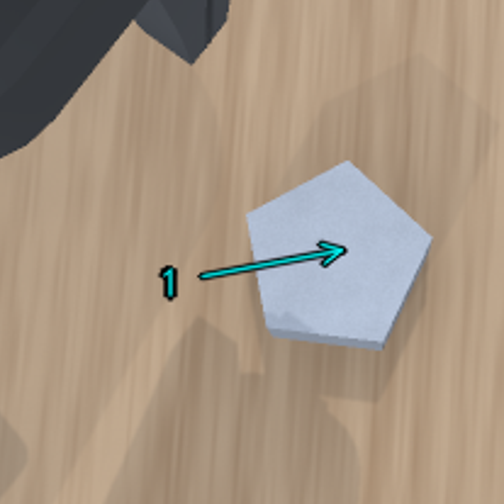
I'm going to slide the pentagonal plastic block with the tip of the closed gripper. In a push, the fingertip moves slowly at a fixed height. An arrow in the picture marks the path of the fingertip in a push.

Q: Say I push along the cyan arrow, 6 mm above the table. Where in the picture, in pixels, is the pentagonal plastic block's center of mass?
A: (336, 262)

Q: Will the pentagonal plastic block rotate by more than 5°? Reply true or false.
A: true
